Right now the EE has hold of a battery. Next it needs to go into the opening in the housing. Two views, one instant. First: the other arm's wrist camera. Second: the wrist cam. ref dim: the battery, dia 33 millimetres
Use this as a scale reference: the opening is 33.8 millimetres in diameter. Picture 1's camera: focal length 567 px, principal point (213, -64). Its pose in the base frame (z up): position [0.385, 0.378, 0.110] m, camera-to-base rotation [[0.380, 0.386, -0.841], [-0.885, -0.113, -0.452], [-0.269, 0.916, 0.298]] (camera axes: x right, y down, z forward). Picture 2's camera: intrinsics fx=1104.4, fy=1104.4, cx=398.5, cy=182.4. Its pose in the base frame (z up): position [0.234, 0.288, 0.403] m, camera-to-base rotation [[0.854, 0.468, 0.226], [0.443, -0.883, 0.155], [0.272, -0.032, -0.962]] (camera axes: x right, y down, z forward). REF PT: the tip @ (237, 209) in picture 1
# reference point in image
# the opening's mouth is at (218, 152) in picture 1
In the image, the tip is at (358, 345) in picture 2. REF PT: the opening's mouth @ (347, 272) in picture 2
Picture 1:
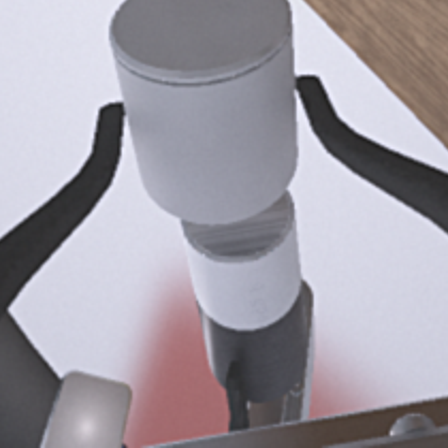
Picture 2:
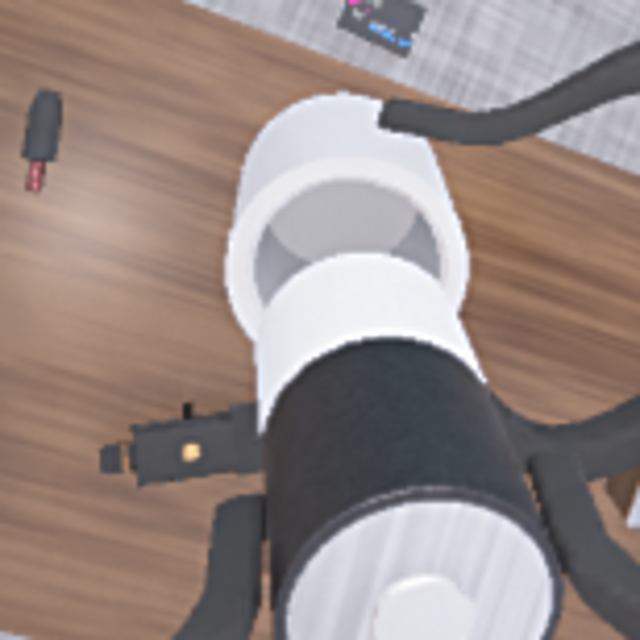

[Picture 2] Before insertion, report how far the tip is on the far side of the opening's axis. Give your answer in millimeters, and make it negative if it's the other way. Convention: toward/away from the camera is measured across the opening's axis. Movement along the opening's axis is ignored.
3.6

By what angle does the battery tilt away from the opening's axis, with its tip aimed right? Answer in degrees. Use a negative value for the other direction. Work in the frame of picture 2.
-4

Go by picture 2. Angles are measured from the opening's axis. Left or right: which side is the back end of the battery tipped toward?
Right

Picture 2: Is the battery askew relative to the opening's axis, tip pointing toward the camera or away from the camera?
toward

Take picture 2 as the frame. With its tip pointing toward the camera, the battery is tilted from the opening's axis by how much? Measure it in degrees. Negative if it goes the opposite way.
3

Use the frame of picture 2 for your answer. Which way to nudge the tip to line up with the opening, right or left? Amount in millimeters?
left, 0.7 mm
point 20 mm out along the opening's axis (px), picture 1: (224, 201)
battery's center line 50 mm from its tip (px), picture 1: (254, 324)
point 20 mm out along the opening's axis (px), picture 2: (352, 320)
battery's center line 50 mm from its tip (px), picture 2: (406, 548)
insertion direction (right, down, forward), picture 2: [-0.08, -0.32, 0.95]
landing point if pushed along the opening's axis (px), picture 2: (353, 289)
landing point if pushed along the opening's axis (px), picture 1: (230, 155)

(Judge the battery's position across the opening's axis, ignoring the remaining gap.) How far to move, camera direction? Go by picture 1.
1.7 mm away from the camera.

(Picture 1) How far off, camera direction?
1.7 mm too close to the camera.
